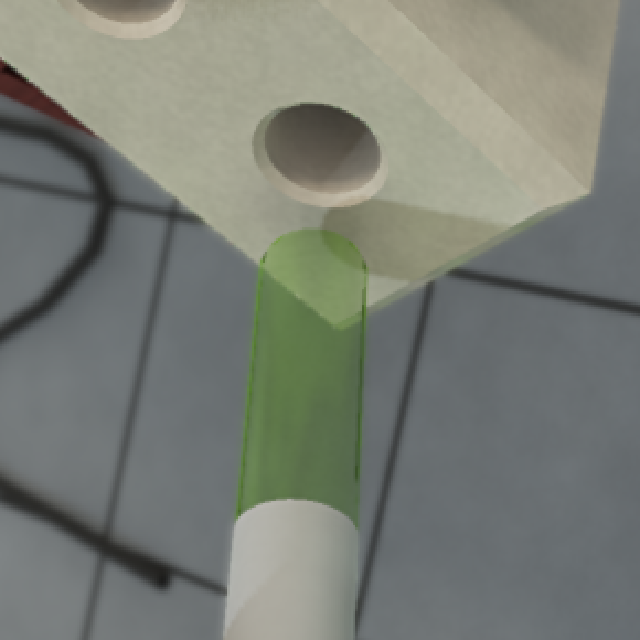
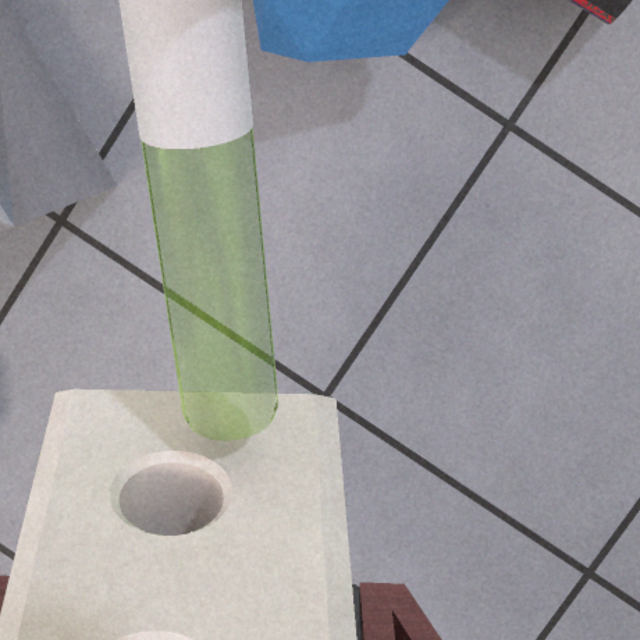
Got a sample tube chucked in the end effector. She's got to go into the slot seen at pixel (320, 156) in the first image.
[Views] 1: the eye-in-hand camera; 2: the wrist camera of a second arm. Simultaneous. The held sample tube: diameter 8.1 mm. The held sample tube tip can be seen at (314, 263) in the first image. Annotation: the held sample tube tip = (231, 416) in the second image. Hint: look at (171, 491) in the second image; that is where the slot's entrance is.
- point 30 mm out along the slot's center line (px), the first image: (221, 480)
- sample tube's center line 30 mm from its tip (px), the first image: (291, 603)
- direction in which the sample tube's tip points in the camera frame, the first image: [0.04, -0.77, 0.63]
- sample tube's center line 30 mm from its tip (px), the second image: (187, 56)
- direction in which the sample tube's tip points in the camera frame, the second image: [0.09, 0.84, 0.53]
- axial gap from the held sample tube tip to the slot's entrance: 4 mm
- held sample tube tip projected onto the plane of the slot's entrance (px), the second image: (231, 451)
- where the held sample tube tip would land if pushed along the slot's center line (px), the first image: (324, 226)

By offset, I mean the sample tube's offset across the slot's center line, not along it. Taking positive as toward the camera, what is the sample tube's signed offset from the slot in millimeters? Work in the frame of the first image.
-7 mm

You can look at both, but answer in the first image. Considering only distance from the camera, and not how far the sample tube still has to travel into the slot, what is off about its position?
It is too far from the camera

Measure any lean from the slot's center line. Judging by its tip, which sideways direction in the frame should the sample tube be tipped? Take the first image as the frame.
Right

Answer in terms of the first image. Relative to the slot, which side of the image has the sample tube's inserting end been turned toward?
Left

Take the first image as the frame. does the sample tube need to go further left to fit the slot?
yes

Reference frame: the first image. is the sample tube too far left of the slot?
no

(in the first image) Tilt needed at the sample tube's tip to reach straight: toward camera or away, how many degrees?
Toward, 2°

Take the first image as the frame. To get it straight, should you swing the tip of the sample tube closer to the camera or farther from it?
closer
